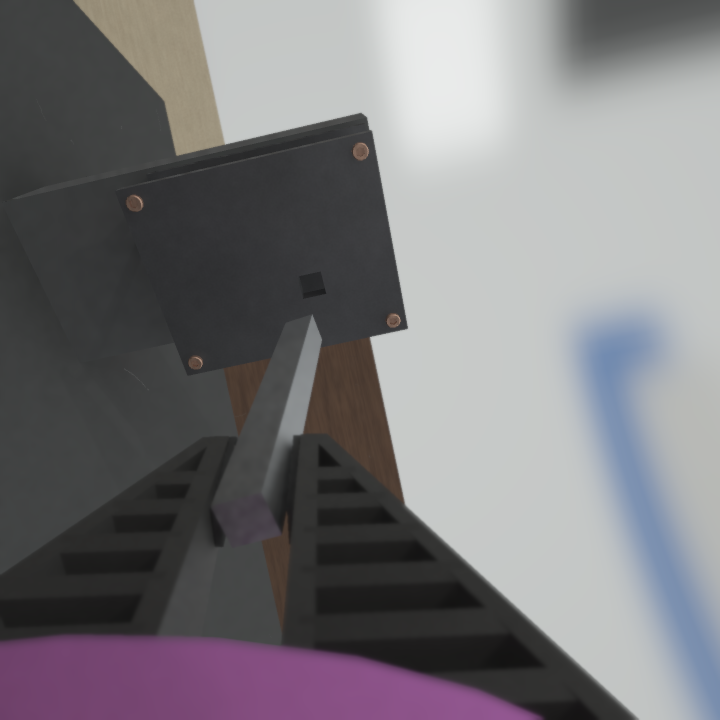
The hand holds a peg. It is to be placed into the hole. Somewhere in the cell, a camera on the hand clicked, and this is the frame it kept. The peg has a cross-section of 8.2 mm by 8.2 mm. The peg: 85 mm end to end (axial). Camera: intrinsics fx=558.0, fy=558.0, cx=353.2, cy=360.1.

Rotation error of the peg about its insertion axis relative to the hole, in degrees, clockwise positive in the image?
-7
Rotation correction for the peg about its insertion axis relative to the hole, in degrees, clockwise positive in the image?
+7
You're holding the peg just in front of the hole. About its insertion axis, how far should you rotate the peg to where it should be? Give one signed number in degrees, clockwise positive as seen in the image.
+7°
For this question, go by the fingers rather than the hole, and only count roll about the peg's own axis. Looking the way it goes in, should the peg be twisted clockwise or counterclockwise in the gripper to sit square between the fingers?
It should be twisted clockwise in the gripper.
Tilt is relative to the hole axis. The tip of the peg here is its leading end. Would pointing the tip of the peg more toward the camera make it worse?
No
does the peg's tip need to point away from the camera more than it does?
no
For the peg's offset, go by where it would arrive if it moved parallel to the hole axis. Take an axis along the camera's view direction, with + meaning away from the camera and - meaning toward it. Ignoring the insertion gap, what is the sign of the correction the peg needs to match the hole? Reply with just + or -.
+
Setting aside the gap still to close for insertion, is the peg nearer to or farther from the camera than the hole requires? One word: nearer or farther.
nearer
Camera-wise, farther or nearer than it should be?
Nearer
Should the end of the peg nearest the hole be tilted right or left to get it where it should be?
left
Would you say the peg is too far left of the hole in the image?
Yes
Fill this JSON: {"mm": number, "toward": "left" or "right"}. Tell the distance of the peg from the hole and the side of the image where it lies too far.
{"mm": 2, "toward": "left"}
